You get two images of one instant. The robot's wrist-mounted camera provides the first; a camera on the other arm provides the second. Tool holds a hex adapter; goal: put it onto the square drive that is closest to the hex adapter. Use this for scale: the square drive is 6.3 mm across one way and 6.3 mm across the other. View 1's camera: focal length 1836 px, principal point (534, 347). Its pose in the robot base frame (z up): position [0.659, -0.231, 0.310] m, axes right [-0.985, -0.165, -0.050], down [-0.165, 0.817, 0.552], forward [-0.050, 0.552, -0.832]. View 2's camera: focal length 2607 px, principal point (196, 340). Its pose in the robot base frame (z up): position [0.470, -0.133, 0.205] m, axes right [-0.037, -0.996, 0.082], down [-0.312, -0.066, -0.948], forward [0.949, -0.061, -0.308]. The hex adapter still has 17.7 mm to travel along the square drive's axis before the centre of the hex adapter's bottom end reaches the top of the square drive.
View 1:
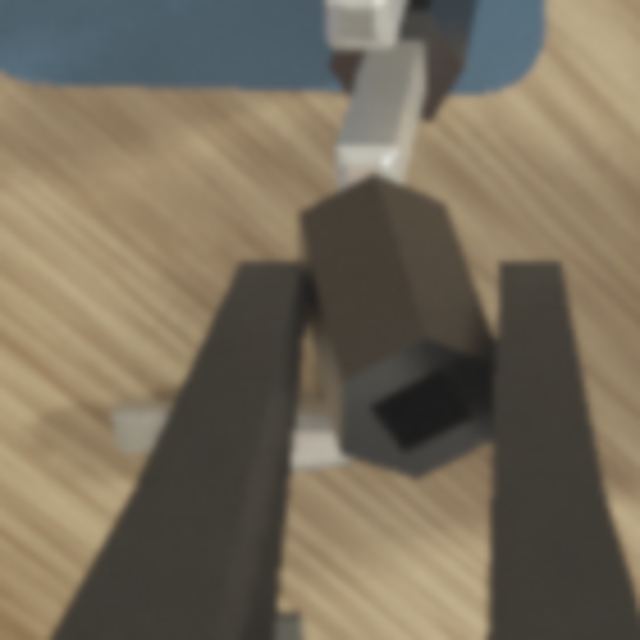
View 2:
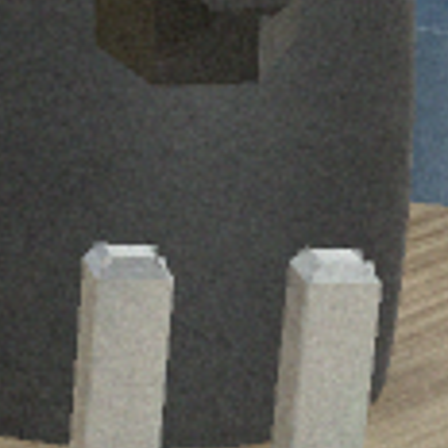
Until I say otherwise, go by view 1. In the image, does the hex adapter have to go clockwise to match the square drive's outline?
Yes.
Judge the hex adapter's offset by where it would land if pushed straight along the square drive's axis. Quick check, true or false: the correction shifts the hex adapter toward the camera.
False
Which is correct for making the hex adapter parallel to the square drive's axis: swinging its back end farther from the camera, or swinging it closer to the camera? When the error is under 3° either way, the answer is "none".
none
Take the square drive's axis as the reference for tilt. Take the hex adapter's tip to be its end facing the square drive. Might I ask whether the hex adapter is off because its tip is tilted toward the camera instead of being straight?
Yes
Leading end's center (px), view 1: (370, 240)
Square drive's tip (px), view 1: (365, 180)
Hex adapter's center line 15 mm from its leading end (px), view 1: (401, 343)
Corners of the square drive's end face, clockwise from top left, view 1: (338, 157), (390, 158), (392, 203), (341, 202)
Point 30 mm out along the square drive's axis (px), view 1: (322, 343)
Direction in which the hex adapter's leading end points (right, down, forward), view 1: [-0.24, -0.63, 0.74]
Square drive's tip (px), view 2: (129, 250)
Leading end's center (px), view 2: (196, 43)
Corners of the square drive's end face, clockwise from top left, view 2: (92, 240), (155, 242), (167, 260), (102, 259)
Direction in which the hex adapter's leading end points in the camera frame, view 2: [-0.02, 0.81, 0.59]
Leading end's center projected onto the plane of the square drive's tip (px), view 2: (178, 261)
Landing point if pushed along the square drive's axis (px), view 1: (392, 151)
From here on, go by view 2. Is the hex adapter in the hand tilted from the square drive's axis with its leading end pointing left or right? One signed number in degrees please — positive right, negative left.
3
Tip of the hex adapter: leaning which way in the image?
Right
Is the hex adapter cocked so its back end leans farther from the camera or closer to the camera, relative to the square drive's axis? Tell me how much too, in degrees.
18° closer
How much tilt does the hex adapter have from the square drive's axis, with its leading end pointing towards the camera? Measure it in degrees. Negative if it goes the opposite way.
-18
